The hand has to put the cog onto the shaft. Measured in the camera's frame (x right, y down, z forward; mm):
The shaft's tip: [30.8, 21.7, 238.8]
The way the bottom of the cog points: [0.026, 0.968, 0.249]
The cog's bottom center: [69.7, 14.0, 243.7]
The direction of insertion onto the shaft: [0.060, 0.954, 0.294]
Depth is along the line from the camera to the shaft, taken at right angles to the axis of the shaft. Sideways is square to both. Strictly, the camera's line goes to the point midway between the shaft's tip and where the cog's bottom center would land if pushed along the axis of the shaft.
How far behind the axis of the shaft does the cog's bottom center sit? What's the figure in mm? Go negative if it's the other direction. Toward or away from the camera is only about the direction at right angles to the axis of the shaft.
14.5

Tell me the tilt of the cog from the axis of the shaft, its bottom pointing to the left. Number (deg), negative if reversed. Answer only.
1

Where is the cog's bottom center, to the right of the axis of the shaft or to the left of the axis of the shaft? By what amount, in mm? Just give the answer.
Right, 37.1 mm

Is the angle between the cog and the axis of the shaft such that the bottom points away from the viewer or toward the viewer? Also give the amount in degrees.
Toward, 3°
